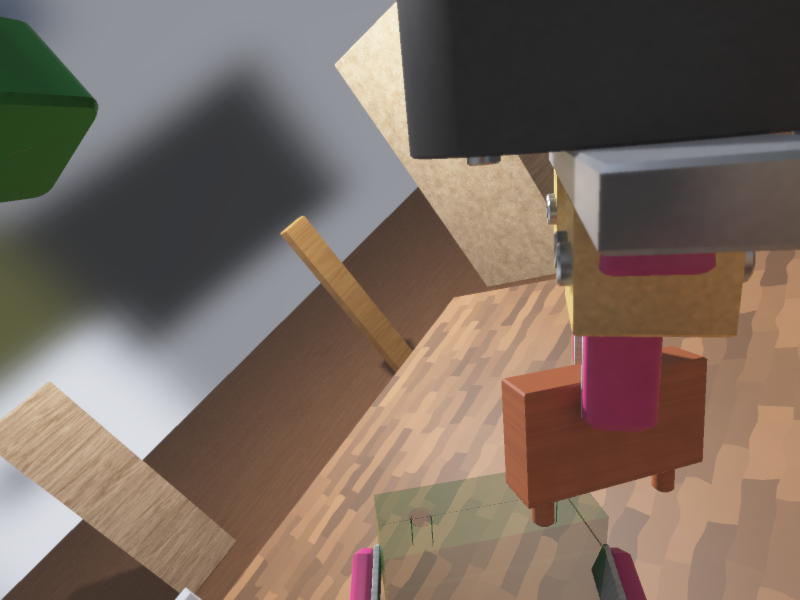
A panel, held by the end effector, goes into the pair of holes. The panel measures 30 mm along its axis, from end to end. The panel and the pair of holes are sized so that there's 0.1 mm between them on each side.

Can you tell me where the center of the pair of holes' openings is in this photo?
(485, 505)
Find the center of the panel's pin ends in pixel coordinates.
(605, 504)
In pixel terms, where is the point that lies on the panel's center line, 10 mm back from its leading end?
(605, 460)
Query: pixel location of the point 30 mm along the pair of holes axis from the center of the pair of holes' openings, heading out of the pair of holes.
(483, 383)
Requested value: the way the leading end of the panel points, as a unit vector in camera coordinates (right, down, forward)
[0.08, 0.98, 0.20]
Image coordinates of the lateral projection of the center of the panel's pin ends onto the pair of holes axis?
(485, 492)
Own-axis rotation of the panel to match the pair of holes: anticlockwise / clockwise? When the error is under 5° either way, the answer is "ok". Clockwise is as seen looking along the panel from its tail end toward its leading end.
clockwise
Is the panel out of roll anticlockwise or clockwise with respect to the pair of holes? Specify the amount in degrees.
7° anticlockwise
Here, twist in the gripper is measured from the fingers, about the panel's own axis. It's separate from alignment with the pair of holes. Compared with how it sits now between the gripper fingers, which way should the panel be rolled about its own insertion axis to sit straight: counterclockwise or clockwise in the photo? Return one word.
clockwise
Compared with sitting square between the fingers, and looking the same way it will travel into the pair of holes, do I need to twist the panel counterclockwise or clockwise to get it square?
clockwise
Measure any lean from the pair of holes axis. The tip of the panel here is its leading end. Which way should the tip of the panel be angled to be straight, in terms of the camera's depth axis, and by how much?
Away from the camera, 6°
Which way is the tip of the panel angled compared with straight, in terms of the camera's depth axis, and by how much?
Toward the camera, 6°
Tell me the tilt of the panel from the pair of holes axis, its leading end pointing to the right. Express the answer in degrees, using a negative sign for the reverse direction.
3
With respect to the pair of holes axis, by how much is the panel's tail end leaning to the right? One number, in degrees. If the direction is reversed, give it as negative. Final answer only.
-3
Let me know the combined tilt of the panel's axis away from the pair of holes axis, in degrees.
6
